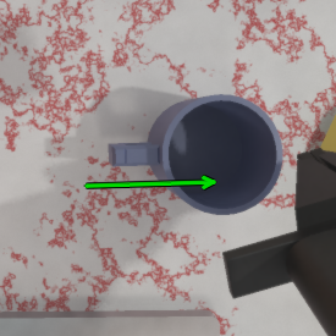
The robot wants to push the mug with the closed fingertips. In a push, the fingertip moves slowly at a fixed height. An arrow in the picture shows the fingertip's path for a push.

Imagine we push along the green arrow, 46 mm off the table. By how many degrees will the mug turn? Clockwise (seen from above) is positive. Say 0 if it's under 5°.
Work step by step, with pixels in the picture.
The push goes from (86, 185) to (213, 182).
In the picture, it goes mostly right.
The center of mass is at (196, 151). Projected to the push's height, it's at (200, 152).
The push's line passes below the center of mass.
Pushing right, below the center of mass, turns it counterclockwise.
Answer: -39
